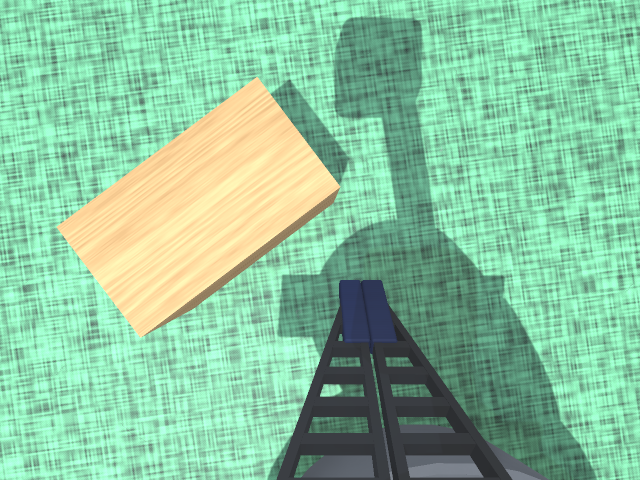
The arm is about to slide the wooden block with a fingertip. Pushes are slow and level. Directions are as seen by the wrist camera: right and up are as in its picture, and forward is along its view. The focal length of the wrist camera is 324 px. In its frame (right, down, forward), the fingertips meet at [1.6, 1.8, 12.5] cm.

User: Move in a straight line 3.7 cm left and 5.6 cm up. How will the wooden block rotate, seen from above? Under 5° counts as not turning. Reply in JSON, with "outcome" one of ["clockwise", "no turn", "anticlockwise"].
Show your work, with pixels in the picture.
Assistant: The push goes from [360, 286] to [265, 140].
In the picture, it goes mostly up.
The center of mass is at [219, 212]. Projected to the push's height, it's at [225, 214].
The push's line passes right of the center of mass.
Pushing up, right of the center of mass, turns it counterclockwise.
Answer: {"outcome": "anticlockwise"}
